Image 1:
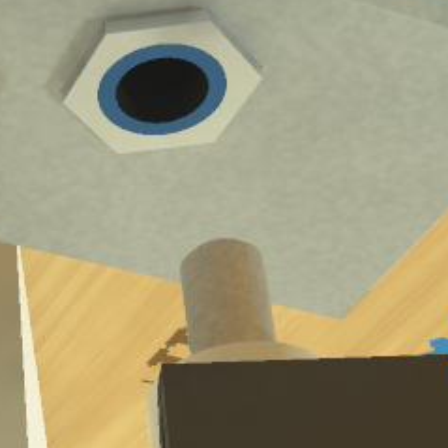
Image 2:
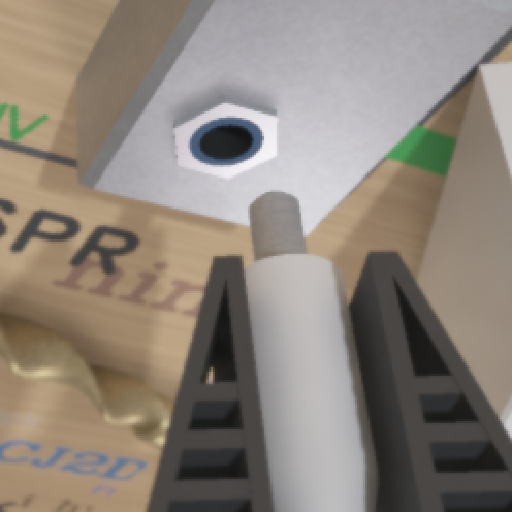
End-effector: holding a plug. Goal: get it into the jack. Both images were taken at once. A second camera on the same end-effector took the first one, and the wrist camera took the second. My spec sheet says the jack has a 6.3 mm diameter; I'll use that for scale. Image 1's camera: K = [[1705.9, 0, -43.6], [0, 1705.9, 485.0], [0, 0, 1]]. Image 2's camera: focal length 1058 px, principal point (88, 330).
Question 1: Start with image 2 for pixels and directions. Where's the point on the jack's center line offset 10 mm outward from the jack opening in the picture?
(234, 211)
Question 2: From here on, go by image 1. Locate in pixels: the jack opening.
(161, 90)
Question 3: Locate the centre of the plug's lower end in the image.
(220, 256)
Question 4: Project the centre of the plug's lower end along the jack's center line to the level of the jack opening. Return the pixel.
(203, 127)
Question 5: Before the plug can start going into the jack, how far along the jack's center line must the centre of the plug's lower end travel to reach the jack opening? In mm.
11.3 mm
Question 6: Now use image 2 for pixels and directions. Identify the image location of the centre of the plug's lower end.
(272, 202)
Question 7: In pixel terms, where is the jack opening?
(226, 142)
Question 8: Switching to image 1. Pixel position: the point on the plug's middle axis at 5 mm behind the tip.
(229, 317)
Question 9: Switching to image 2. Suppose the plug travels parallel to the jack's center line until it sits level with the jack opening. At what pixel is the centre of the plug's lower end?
(261, 123)
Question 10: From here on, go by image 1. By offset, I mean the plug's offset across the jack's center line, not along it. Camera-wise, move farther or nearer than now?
Nearer
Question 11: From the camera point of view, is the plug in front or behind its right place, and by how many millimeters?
Behind, 4.2 mm
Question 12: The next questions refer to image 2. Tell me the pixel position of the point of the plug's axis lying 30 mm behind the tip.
(309, 456)
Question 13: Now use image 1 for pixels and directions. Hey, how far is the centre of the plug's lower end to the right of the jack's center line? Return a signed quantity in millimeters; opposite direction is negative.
2.5
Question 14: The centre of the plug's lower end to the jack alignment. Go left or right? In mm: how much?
Left, 2.5 mm
